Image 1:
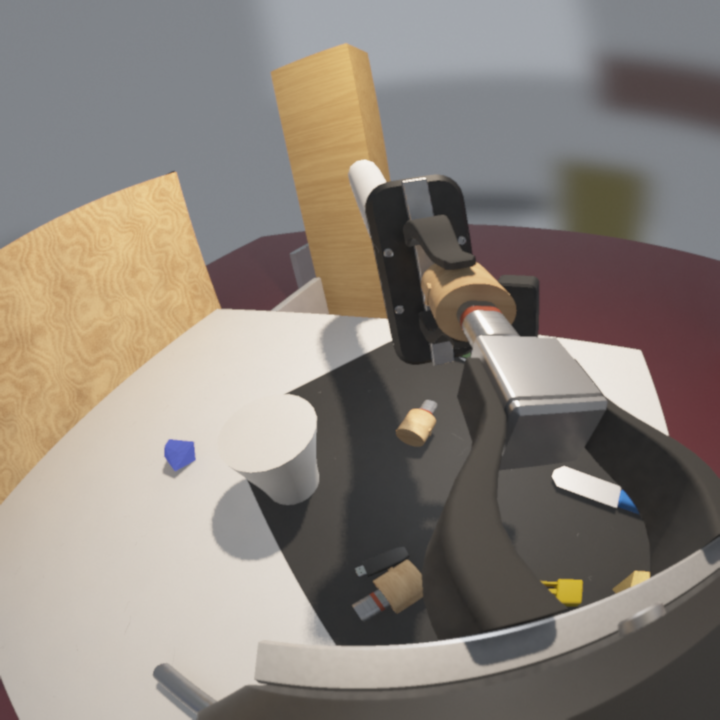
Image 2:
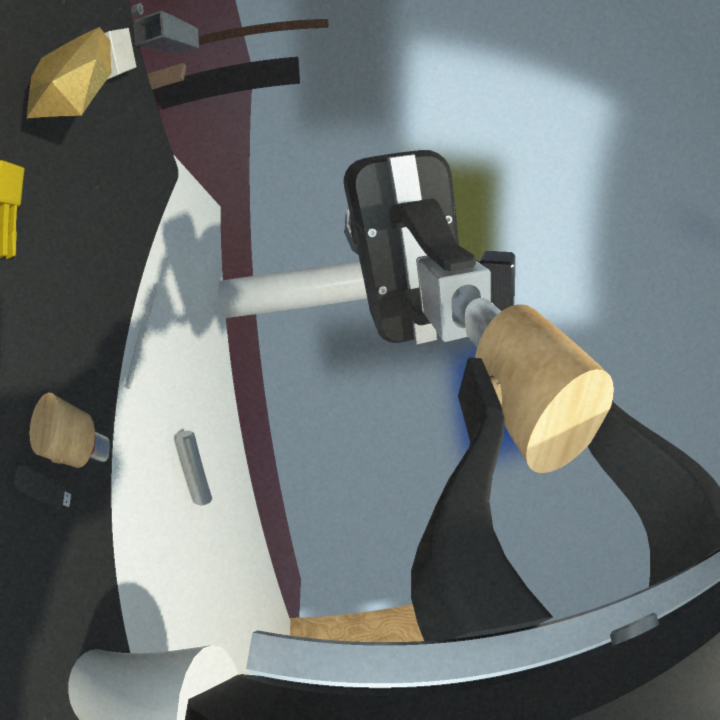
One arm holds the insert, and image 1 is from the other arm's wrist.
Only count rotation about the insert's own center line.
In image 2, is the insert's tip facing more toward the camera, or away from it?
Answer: away
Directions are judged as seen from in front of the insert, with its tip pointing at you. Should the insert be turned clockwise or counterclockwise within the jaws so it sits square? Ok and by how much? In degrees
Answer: 12° counterclockwise
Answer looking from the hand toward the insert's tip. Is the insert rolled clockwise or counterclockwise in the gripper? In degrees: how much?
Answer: 12° counterclockwise
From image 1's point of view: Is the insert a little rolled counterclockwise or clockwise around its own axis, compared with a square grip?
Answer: clockwise
